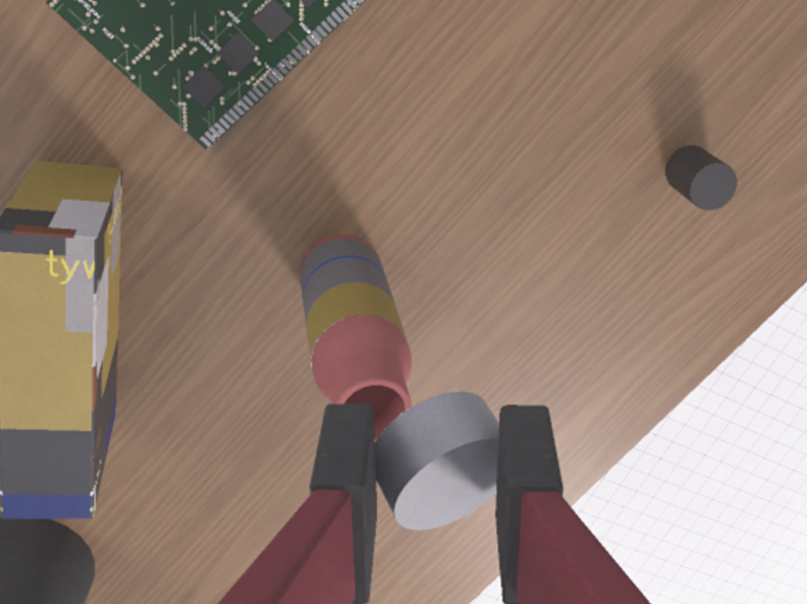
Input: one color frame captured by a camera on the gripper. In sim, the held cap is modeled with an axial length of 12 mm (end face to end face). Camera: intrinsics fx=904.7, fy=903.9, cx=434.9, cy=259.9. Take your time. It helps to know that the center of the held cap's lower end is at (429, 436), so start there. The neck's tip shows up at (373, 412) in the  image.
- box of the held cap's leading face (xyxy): [368, 390, 487, 480]
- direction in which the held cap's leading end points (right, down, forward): [-0.44, -0.63, 0.63]
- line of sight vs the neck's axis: 35 degrees
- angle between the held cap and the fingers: 32 degrees
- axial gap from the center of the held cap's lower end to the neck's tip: 51.2 mm
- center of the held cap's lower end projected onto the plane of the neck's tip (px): (389, 311)
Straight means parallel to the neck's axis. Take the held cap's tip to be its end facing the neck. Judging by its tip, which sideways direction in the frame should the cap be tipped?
Right
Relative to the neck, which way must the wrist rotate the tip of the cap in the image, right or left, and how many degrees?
Right, 12 degrees
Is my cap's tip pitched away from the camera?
No.
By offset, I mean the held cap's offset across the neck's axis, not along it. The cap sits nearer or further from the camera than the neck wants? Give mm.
Nearer, 26.7 mm.
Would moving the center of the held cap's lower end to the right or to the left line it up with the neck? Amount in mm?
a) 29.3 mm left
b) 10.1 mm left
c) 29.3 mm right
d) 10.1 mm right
b
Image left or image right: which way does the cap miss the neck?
Image right
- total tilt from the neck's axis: 24 degrees
